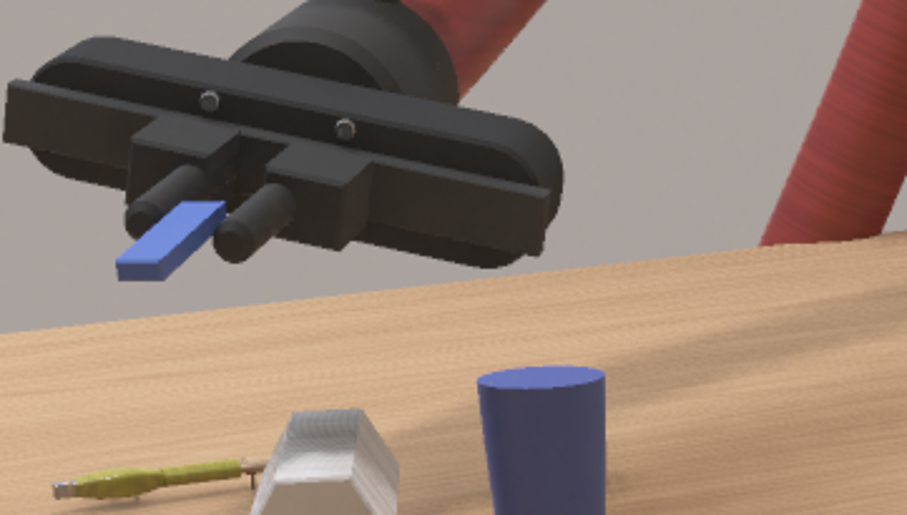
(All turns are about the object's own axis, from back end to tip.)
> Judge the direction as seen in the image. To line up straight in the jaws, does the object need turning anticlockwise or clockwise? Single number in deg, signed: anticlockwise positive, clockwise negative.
-14
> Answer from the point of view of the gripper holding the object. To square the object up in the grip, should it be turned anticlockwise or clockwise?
Anticlockwise
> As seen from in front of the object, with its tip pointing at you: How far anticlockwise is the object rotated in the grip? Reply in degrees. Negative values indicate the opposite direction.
+14
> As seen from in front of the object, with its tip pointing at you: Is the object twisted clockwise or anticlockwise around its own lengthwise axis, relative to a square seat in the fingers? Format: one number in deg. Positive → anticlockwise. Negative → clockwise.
+14
